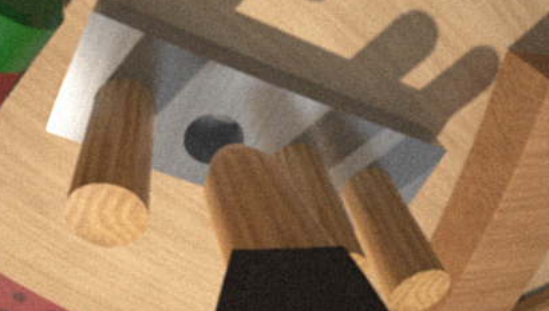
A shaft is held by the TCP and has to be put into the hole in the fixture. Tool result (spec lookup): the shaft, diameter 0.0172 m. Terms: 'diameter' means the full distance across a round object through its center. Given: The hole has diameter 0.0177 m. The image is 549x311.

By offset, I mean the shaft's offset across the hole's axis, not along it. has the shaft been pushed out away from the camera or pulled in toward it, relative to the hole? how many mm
pulled in toward the camera, 12.7 mm
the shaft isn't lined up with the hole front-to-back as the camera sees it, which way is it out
forward, toward the camera
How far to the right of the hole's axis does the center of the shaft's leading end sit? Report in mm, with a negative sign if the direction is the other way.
+4.4
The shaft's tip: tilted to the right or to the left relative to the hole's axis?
left
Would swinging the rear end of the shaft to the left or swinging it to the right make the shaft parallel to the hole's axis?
left
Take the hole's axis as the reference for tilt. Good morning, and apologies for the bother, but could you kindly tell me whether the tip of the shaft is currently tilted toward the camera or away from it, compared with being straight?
Away
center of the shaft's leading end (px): [236, 168]
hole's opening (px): [213, 139]
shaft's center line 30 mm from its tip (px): [268, 238]
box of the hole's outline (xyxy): [183, 113, 244, 164]
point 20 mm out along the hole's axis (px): [219, 181]
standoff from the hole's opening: 32.7 mm
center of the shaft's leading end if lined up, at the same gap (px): [223, 213]
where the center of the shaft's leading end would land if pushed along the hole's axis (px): [223, 99]
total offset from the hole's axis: 13.5 mm
